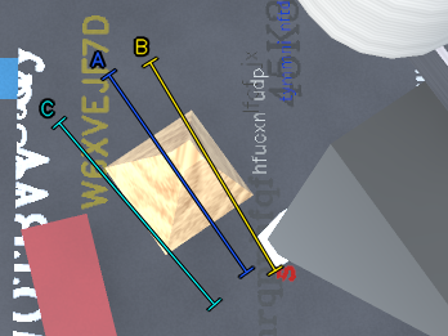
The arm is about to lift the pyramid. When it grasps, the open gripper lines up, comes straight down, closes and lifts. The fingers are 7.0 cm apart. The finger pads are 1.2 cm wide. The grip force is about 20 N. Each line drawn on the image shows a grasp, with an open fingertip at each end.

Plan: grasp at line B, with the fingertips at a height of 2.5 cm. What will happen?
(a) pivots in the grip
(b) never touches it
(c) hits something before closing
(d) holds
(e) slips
d
